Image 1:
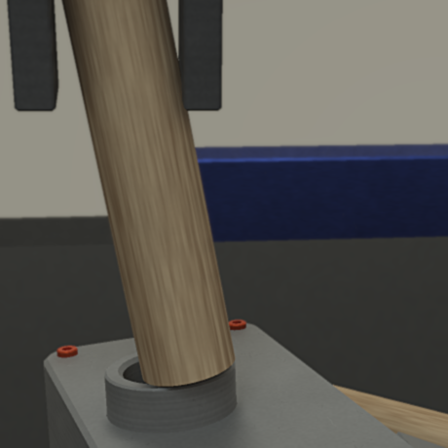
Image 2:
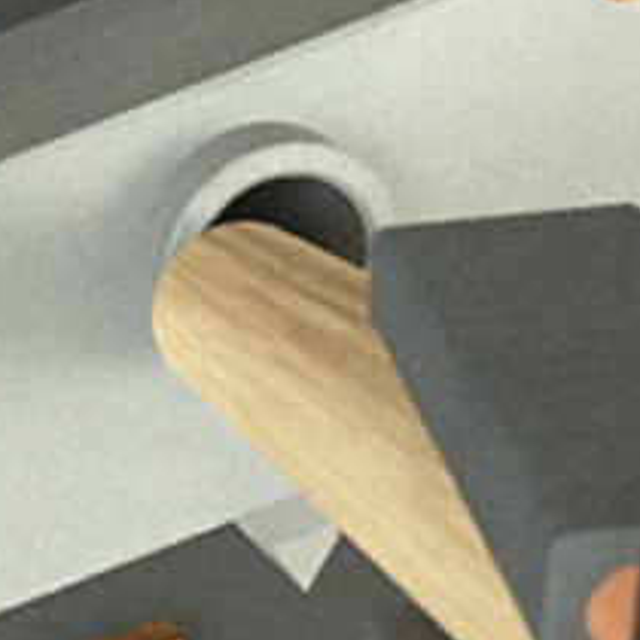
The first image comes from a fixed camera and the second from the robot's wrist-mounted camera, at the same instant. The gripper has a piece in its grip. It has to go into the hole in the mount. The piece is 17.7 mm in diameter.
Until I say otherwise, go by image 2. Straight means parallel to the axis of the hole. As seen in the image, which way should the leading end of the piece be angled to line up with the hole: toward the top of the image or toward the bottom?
top

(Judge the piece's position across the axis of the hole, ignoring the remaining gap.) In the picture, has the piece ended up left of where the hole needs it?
Yes

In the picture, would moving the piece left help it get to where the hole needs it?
No

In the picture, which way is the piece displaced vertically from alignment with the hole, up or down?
Down

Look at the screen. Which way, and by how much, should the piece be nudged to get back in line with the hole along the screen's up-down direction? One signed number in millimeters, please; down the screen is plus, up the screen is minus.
-3.9 mm

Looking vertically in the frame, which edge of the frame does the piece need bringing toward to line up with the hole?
The top edge
